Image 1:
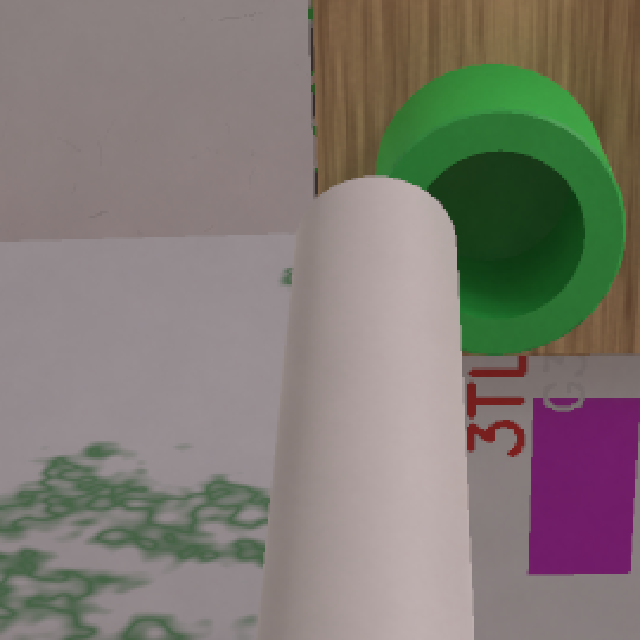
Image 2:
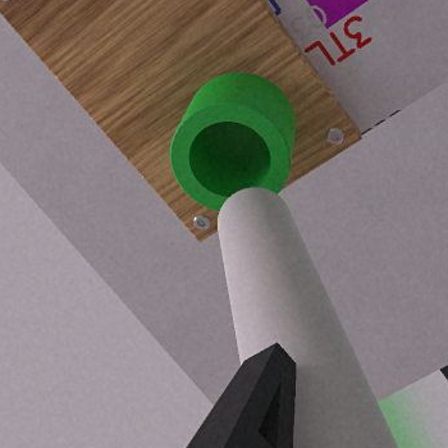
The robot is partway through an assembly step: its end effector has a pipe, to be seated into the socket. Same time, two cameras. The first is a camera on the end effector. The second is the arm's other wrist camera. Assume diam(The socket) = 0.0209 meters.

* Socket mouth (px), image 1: (497, 237)
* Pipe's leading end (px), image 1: (376, 247)
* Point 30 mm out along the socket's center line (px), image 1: (511, 325)
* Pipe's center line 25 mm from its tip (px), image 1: (372, 379)
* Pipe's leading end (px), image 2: (254, 222)
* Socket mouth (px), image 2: (229, 160)
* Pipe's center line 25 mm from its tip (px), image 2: (265, 259)
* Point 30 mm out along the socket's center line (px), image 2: (212, 213)
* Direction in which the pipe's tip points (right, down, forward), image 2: [-0.18, -0.30, 0.94]
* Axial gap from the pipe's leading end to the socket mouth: 10 mm
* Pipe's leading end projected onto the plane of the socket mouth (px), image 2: (258, 205)
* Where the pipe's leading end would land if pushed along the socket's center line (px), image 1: (377, 223)
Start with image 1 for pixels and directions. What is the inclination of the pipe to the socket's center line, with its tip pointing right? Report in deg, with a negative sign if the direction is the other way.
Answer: 0
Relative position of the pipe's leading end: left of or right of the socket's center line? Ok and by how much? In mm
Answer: 14 mm left
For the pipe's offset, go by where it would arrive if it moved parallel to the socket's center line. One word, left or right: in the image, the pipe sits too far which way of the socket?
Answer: left
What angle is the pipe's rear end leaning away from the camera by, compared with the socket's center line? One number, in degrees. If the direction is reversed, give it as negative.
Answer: +15
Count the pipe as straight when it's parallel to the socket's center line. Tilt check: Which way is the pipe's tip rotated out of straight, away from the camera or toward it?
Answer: The tip is rotated 15° toward the camera.
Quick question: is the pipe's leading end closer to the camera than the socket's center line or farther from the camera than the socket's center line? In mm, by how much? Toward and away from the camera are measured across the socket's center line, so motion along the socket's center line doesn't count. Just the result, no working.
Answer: 2 mm closer
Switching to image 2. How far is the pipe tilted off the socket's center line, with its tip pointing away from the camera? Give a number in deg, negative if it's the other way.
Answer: +12
